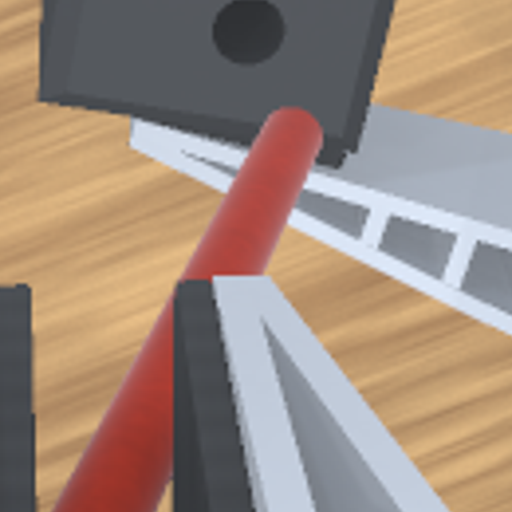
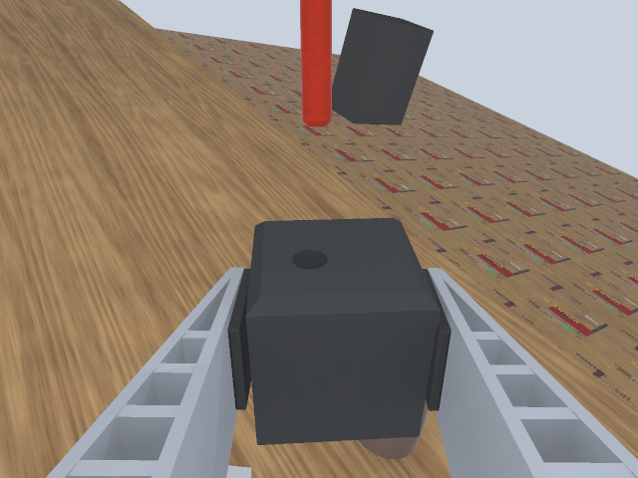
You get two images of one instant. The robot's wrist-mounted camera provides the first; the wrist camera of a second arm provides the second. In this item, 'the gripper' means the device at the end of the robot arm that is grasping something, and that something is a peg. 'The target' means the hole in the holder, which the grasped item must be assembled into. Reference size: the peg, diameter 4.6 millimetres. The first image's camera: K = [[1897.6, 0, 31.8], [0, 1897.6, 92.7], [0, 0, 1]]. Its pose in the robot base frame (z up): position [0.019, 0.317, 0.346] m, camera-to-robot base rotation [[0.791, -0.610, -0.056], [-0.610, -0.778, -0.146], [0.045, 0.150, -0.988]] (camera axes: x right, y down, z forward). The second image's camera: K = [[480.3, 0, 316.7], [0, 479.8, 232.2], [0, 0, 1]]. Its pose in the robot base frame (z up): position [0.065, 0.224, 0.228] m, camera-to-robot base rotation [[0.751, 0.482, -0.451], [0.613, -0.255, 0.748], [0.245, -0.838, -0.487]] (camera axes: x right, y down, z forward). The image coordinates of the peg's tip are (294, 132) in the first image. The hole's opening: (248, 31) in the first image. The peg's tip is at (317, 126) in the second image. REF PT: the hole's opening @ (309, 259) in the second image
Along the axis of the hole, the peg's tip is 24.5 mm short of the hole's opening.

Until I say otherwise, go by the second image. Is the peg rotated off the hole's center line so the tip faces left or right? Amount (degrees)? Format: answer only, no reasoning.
1° right
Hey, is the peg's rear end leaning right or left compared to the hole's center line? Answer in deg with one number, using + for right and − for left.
-1
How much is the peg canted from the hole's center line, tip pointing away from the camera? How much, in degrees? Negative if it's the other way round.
-16
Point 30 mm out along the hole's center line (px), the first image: (286, 173)
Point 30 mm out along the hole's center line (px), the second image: (309, 88)
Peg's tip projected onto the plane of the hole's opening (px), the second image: (316, 262)
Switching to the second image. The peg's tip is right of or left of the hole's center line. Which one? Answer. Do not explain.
Right
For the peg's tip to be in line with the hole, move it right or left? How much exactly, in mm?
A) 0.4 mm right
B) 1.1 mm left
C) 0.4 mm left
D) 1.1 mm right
B
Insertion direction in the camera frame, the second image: [-0.01, 0.87, 0.50]
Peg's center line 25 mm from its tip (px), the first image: (228, 262)
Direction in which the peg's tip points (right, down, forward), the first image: [0.29, -0.31, 0.90]
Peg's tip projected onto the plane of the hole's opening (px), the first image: (262, 21)
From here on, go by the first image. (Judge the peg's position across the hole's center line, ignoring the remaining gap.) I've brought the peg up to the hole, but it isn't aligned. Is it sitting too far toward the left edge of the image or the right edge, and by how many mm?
The right edge, 1.4 mm
